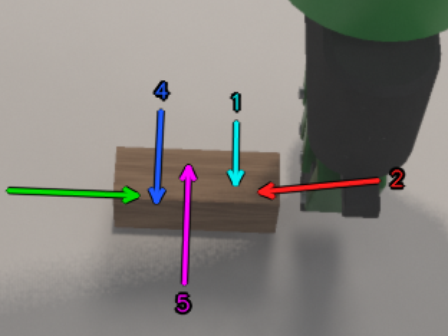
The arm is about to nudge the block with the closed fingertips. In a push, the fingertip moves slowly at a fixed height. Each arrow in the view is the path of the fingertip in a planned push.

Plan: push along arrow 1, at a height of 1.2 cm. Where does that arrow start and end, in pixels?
From [236, 122] to [235, 183]

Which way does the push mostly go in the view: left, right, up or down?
down

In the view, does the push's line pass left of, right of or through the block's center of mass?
Right of it

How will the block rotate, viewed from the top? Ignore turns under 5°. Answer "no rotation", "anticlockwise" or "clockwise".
clockwise
